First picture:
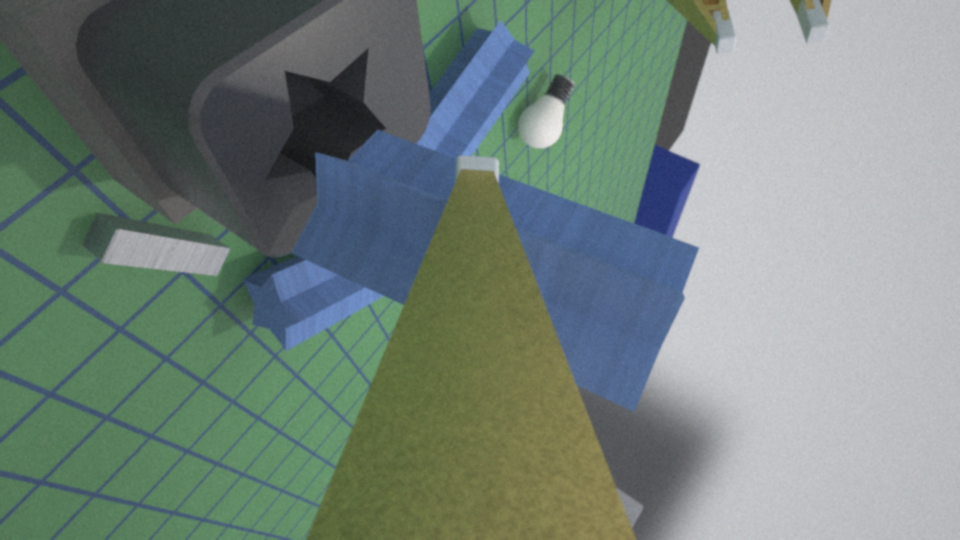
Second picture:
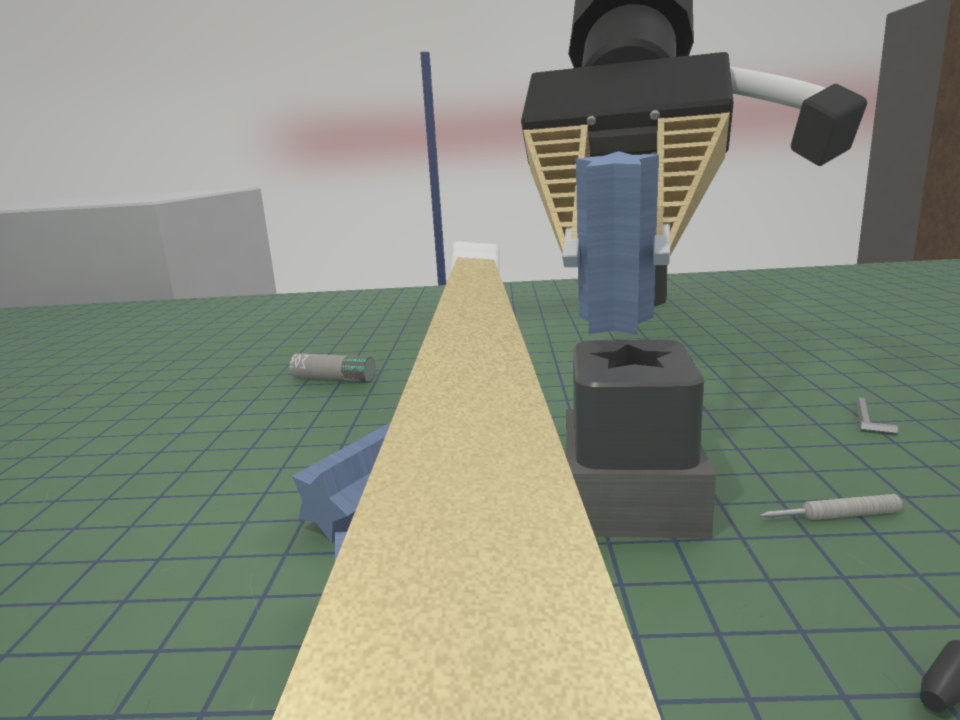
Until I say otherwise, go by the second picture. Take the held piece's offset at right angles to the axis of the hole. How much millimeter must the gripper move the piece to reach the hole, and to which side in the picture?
8 mm to the right
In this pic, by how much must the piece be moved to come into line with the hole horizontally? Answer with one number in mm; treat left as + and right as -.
-8 mm
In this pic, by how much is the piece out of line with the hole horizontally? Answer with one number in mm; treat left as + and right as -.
+8 mm
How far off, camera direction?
12 mm too far from the camera.
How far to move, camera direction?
12 mm toward the camera.
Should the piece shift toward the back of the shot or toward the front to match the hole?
Toward the front
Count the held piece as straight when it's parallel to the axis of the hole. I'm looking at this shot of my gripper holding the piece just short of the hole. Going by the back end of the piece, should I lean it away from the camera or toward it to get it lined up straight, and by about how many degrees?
Away from the camera, 9°
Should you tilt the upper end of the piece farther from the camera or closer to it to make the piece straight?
farther
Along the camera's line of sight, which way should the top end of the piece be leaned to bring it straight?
Away from the camera
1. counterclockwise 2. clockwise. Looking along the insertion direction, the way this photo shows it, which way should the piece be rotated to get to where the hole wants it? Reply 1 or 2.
1
